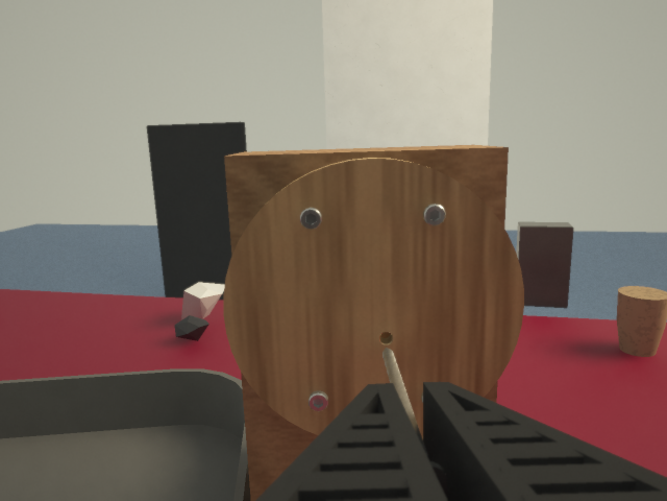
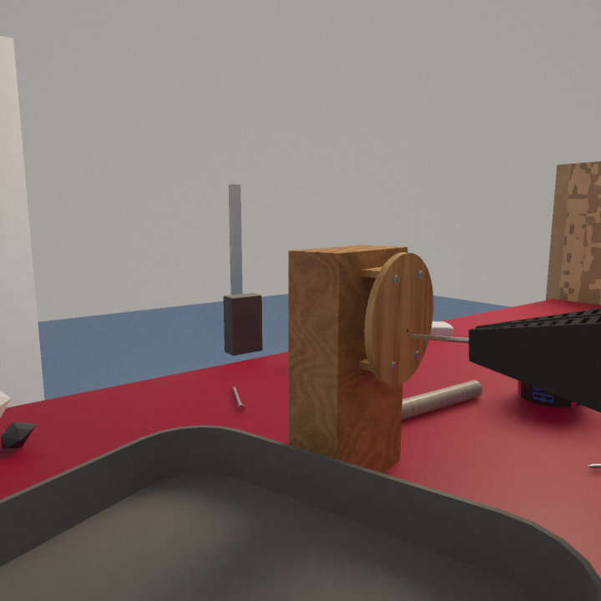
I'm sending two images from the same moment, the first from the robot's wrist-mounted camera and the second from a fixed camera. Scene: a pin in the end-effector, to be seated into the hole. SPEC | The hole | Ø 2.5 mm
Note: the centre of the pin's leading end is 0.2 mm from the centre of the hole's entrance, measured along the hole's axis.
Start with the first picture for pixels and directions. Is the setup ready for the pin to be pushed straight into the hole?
Not yet. Swing the pin's back end 4 degrees away from the viewer, pivoting on its tip. Shift the pin 0.5 mm to the right and 2.0 mm toward the viewer. Then push it straight in.
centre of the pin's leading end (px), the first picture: (386, 348)
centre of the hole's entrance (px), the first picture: (386, 338)
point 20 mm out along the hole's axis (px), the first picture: (398, 386)
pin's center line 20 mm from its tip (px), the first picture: (398, 390)
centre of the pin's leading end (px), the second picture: (407, 335)
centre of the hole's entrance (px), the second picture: (407, 331)
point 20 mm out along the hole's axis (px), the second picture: (449, 337)
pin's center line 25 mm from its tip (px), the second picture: (461, 340)
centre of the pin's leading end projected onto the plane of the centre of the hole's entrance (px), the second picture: (407, 335)
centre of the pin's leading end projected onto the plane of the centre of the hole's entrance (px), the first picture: (386, 347)
